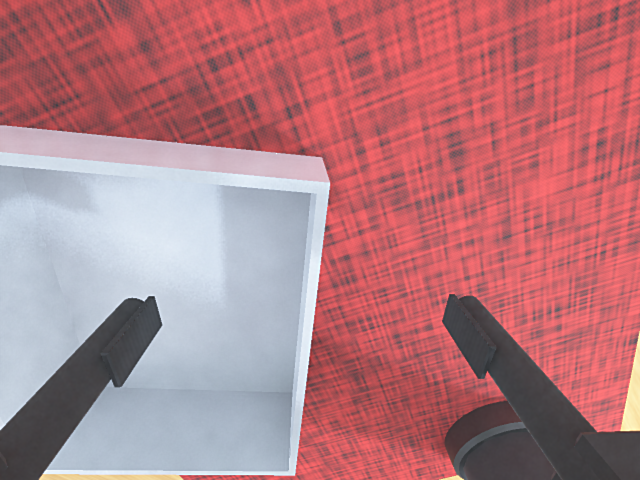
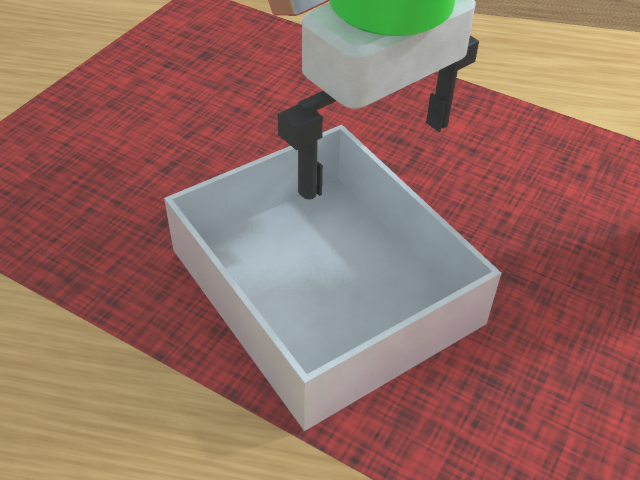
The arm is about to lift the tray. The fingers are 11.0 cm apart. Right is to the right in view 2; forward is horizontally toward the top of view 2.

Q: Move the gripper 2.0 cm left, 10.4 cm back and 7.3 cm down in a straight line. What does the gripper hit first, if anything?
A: The tray
